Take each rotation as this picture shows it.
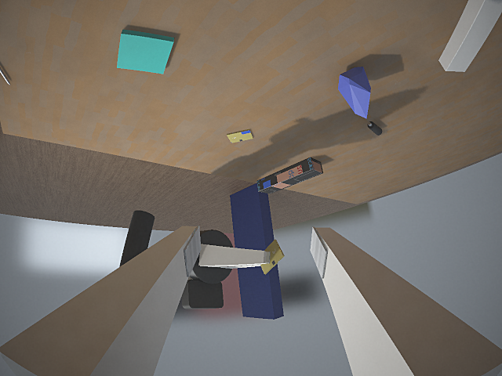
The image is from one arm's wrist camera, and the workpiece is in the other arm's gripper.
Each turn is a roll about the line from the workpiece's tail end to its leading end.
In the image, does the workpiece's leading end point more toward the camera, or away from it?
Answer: toward
